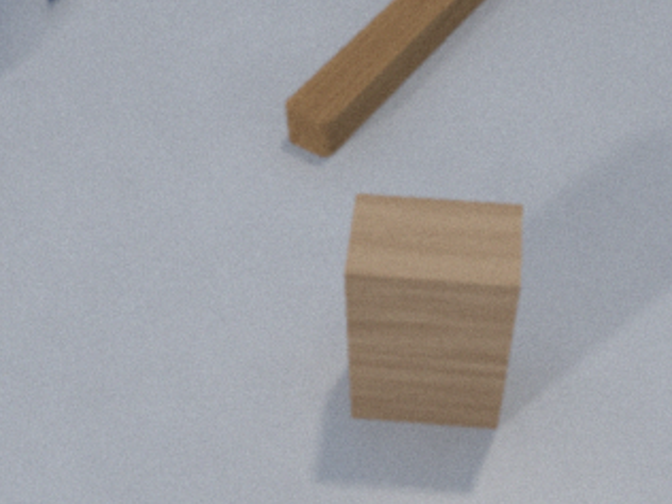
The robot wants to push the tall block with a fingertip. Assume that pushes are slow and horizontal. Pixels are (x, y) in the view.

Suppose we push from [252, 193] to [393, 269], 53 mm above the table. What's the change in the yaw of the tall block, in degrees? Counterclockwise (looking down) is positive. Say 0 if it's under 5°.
0
